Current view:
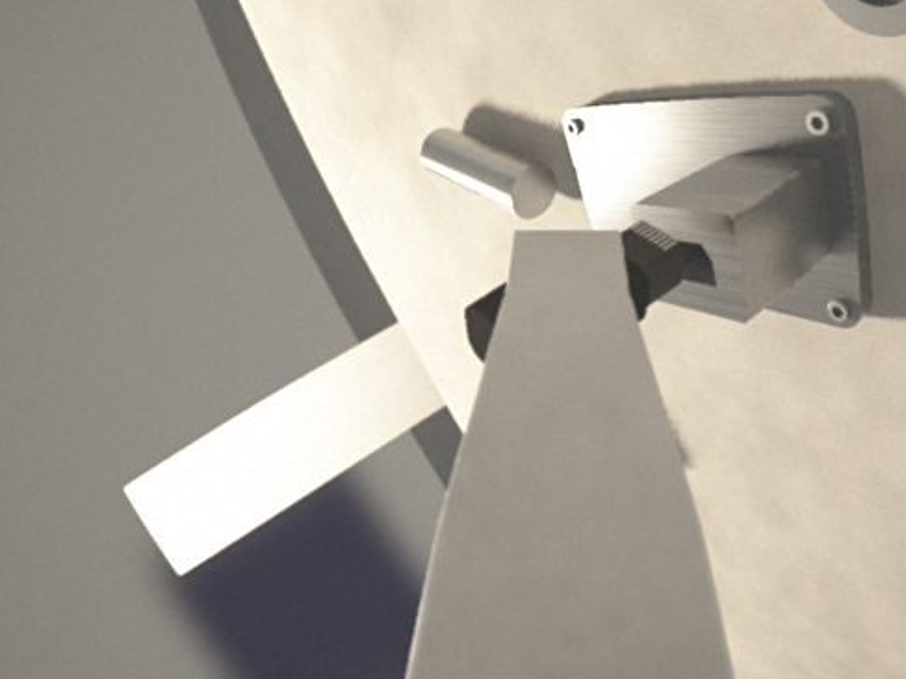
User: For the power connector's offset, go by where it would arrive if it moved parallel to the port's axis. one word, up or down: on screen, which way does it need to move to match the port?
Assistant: down

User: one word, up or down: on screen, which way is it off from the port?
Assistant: up

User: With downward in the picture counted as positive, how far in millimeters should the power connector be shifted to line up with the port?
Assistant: +5.1 mm

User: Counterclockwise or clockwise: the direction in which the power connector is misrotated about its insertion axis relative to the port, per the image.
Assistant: clockwise

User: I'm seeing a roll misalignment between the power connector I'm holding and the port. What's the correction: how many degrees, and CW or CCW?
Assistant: 25° CCW

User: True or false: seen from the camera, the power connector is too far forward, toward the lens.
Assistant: True
